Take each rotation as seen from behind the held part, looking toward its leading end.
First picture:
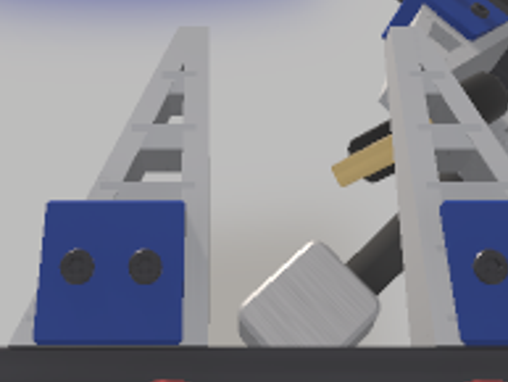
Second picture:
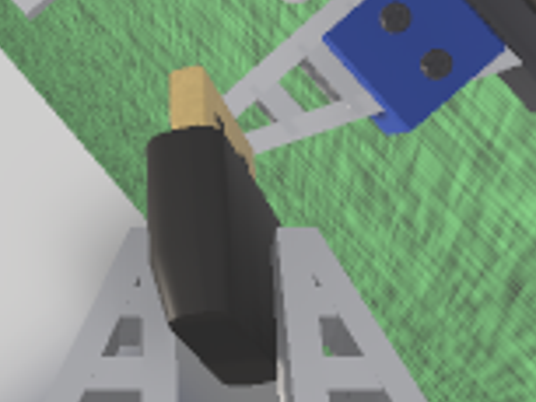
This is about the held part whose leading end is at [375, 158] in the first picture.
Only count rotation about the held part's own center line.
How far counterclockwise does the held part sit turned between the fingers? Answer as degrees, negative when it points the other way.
23
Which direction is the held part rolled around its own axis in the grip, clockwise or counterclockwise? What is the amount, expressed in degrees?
counterclockwise, 23°
